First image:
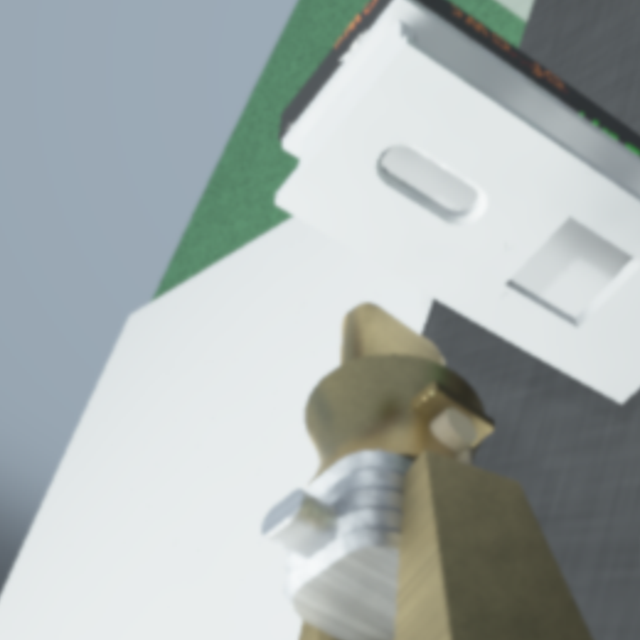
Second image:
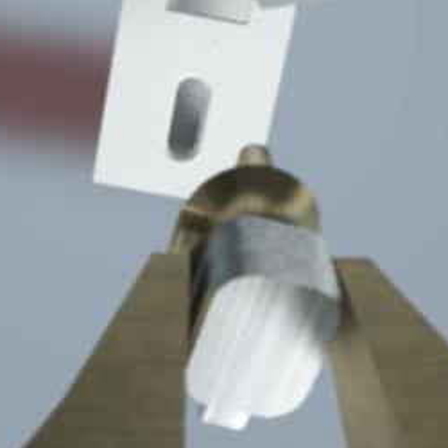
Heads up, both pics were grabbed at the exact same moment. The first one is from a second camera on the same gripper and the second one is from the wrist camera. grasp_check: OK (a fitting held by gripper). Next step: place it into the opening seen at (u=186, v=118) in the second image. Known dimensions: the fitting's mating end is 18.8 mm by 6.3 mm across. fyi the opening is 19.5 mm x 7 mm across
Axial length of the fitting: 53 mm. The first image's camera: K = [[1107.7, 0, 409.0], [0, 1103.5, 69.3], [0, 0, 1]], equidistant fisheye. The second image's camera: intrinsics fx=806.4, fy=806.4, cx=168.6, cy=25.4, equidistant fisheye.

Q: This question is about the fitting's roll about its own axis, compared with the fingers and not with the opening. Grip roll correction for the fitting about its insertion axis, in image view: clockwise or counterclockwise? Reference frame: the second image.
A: counterclockwise

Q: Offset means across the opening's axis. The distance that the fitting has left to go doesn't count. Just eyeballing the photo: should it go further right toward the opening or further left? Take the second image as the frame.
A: It should go further left.

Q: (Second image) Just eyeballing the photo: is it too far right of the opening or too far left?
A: It's too far right.

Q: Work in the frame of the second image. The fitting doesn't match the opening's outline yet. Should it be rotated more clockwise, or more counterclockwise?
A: It should be rotated more counterclockwise.

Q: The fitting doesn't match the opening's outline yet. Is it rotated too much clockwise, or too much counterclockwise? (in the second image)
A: It's rotated too much clockwise.

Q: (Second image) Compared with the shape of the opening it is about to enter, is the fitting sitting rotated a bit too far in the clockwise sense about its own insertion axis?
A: Yes

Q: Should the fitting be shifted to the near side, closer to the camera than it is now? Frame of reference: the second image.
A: Yes

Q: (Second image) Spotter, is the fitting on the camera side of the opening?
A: No

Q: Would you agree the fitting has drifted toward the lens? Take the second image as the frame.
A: No

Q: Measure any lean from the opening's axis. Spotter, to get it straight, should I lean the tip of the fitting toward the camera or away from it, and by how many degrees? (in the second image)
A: Away from the camera, 2°
